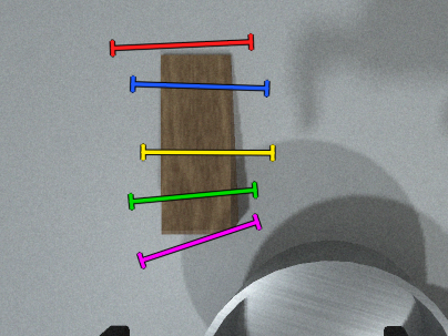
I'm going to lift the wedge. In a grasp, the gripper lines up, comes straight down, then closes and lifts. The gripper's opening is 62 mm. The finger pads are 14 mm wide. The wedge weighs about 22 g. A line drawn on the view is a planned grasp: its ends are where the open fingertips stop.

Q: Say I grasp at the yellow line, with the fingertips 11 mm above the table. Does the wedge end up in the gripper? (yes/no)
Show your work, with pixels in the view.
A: Open fingertips: [143, 152] and [272, 152]
Way in: clear.
The fingers overlap it by 5 mm from their tips.
Width at the pads: 32 mm
Once gripped, the pads press on it head-on.
Weight: about 22 g
Center of mass: [199, 165], 7 mm horizontally from the middle of where it's gripped
The pads can hold that.
Answer: yes
